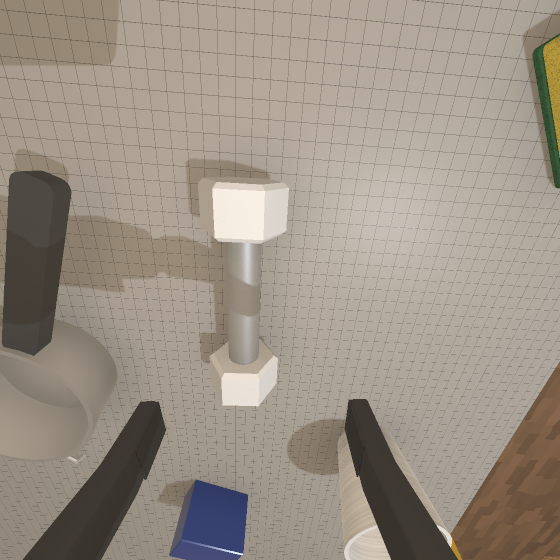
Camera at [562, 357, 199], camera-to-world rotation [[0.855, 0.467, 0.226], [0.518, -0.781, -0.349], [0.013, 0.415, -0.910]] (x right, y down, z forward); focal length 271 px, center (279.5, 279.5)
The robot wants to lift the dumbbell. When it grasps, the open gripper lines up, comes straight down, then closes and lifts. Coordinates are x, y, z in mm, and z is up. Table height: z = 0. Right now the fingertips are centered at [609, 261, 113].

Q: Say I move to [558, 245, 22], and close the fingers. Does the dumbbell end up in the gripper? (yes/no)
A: no

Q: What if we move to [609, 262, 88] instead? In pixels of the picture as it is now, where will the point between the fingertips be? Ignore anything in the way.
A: [259, 373]

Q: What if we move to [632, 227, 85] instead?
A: [264, 423]
